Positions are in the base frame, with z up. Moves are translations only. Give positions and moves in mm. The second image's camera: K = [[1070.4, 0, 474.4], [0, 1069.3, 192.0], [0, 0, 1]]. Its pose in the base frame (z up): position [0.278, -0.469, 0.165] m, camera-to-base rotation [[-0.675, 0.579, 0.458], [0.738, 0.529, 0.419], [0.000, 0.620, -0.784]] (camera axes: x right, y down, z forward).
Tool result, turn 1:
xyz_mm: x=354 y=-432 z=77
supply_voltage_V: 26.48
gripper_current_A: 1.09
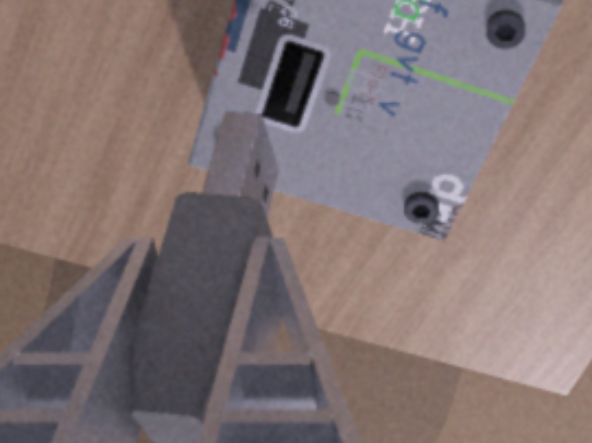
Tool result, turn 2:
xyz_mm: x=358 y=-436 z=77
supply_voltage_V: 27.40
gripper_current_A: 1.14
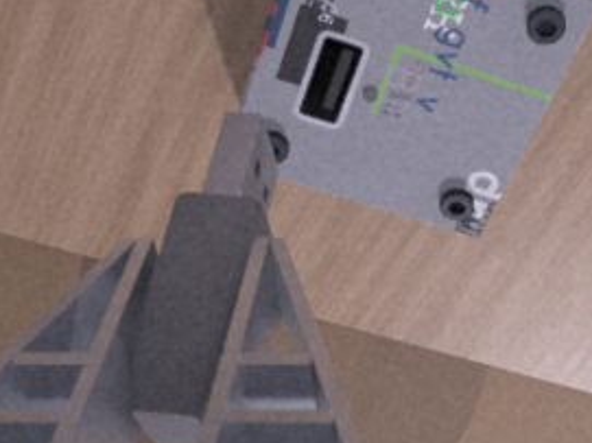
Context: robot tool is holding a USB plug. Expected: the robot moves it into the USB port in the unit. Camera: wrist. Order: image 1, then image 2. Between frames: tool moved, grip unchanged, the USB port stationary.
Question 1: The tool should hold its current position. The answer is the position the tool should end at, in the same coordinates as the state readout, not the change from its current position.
x=358 y=-436 z=77
